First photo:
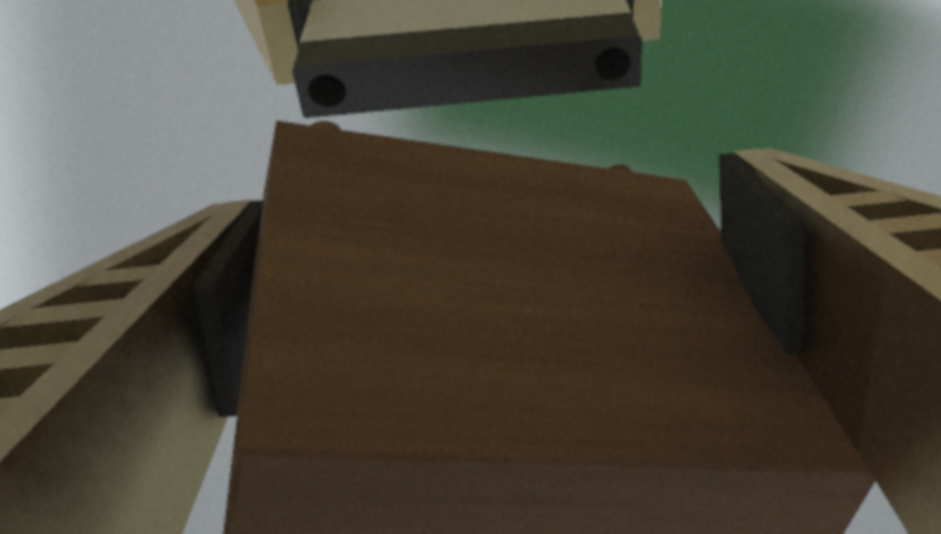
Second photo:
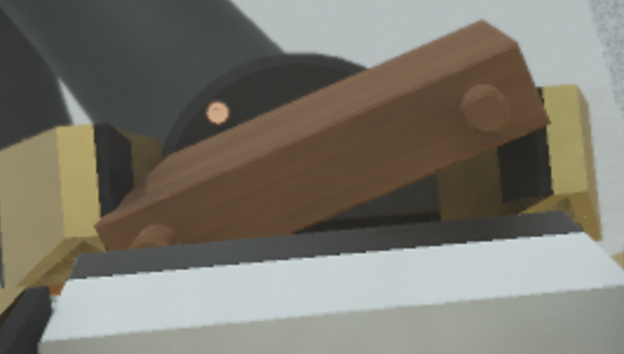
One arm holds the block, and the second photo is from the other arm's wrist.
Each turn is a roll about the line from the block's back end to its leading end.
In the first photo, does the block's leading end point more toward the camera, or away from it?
away
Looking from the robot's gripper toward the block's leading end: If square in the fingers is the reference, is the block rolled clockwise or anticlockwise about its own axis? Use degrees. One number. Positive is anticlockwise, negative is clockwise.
-20
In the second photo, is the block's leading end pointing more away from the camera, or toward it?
toward
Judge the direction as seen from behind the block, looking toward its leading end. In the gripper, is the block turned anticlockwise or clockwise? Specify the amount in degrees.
clockwise, 20°
